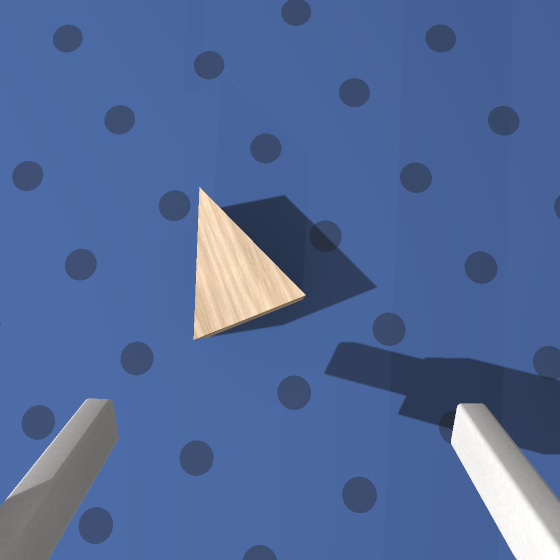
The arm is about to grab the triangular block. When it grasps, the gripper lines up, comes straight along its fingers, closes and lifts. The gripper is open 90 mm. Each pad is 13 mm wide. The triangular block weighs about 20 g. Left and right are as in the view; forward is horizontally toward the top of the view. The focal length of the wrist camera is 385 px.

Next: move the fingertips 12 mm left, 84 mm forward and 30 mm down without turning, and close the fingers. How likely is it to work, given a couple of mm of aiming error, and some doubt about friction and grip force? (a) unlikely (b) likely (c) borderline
a
